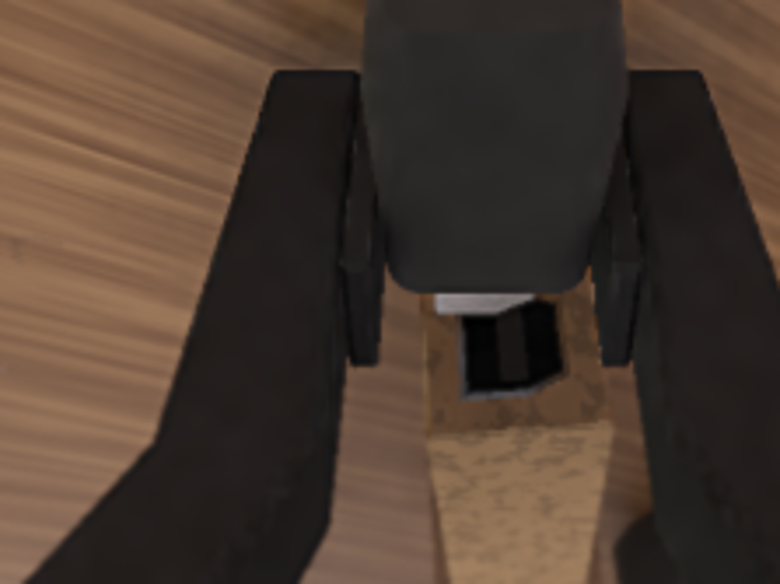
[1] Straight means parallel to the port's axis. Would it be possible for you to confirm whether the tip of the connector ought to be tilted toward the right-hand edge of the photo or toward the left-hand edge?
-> It ought to be tilted toward the right-hand edge.
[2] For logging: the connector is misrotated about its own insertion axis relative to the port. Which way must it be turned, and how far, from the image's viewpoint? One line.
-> counterclockwise 4 degrees
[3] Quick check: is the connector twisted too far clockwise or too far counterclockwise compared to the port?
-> clockwise
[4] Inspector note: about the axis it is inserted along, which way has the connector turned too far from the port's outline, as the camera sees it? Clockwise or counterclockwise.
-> clockwise
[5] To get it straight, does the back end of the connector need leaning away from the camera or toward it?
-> Away from the camera
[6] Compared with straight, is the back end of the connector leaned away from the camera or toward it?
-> Toward the camera
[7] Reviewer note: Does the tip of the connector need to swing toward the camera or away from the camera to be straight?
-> The tip needs to swing 5° toward the camera.
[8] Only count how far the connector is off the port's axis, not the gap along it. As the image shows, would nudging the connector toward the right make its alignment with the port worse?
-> No
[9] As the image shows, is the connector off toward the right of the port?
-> No
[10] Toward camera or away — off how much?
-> 1 mm away from the camera.
